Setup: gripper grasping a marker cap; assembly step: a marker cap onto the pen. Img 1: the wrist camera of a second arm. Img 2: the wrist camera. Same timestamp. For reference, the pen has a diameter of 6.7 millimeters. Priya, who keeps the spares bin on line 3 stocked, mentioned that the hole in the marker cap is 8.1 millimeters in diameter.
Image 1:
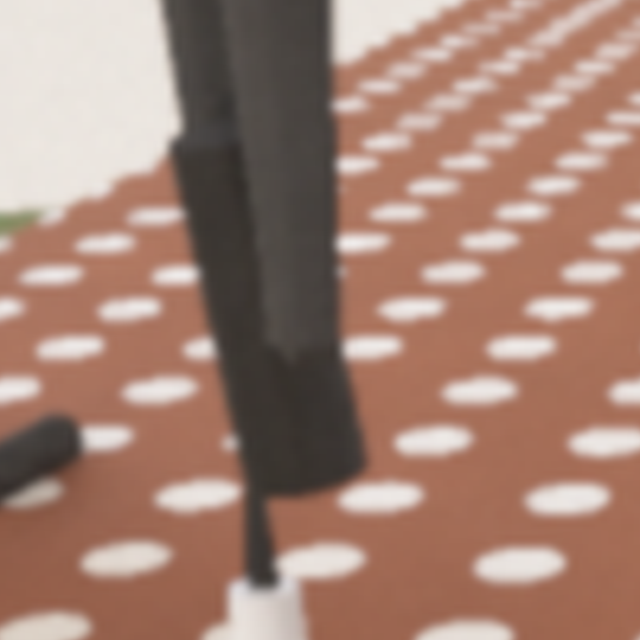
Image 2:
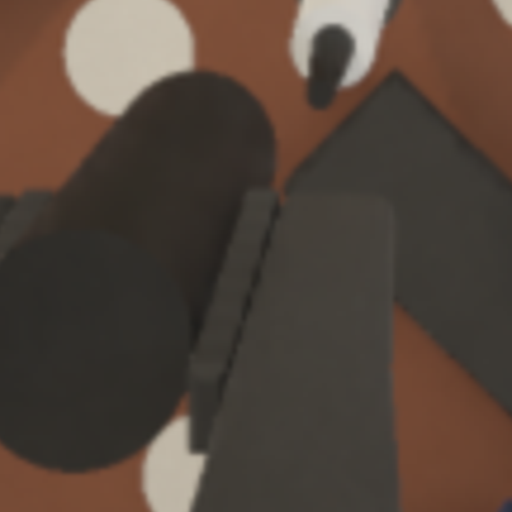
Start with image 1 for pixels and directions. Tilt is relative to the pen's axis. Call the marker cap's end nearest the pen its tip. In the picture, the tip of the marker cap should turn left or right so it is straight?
left
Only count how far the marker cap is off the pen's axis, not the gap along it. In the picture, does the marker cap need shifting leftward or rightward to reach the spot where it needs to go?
It needs shifting leftward.
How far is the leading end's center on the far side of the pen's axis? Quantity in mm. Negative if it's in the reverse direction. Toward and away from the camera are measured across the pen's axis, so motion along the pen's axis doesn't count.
-7.0
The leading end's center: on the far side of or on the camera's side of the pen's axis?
camera's side
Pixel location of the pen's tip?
[253, 487]
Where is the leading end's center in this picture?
[307, 476]
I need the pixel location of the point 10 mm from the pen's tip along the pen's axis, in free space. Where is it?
[242, 378]
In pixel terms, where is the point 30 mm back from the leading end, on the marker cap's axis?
[232, 136]
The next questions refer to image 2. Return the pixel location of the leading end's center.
[195, 154]
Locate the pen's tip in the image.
[320, 95]
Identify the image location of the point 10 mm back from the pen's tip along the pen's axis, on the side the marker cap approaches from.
[303, 158]
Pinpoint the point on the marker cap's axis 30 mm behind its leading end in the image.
[80, 345]
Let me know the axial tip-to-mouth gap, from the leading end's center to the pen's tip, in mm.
2.6 mm
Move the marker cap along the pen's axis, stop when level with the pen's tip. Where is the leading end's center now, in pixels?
[202, 138]
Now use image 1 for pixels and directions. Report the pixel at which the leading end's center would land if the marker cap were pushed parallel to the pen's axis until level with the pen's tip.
[310, 506]
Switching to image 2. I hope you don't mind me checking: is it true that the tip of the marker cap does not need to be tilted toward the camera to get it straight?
No
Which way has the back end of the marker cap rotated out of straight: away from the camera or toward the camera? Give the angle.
Toward the camera, 6°
